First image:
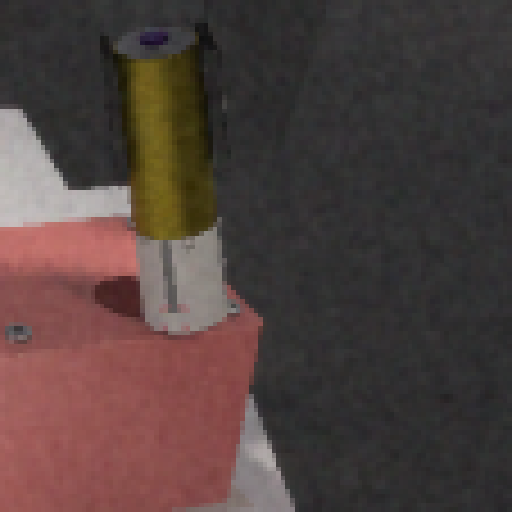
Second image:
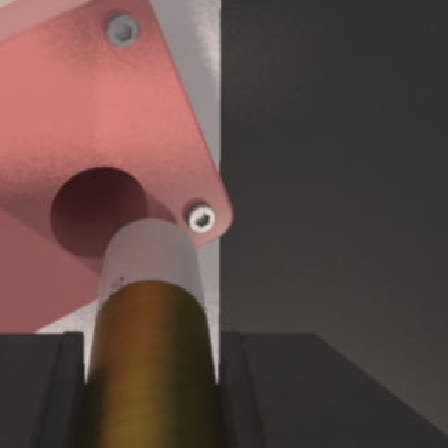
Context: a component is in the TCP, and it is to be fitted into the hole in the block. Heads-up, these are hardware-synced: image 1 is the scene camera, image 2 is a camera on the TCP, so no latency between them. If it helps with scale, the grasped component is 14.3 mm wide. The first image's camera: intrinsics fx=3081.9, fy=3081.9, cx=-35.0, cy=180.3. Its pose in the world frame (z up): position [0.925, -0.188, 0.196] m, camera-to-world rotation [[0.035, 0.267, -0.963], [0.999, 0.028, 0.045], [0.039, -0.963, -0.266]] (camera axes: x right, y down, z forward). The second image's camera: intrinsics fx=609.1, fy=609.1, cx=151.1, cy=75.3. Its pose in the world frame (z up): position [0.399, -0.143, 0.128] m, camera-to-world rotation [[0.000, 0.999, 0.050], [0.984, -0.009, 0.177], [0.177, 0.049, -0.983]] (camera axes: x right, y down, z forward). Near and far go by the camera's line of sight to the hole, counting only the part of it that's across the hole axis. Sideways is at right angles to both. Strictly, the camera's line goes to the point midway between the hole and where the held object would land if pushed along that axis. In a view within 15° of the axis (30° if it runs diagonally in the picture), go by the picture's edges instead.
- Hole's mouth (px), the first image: [135, 297]
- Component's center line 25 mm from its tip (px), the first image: [171, 180]
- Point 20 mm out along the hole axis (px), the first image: [153, 193]
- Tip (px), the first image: [186, 314]
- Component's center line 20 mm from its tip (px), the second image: [151, 344]
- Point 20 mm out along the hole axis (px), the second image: [129, 287]
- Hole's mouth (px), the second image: [100, 213]
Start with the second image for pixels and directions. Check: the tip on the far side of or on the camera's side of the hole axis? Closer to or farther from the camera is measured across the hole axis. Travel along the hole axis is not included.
Far side
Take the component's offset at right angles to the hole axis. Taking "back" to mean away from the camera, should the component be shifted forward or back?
forward
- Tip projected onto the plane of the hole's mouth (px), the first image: [184, 323]
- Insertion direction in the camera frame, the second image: [-0.25, -0.23, 0.94]
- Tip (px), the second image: [151, 261]
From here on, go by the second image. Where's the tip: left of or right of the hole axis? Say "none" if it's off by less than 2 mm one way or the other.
Right
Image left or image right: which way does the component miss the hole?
Image right
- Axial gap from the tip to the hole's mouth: 1.8 mm
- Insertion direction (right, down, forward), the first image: [-0.13, 0.89, 0.43]
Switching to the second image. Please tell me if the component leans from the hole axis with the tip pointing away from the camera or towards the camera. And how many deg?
7° away
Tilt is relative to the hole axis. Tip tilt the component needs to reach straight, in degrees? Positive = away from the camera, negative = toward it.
-7°
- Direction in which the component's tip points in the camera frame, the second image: [0.00, -0.20, 0.98]
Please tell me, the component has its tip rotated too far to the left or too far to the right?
Too far to the right.
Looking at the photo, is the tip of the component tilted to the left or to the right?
To the right.
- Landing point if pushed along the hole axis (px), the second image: [148, 255]
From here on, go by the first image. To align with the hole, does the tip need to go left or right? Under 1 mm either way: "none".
Left
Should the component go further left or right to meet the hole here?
left
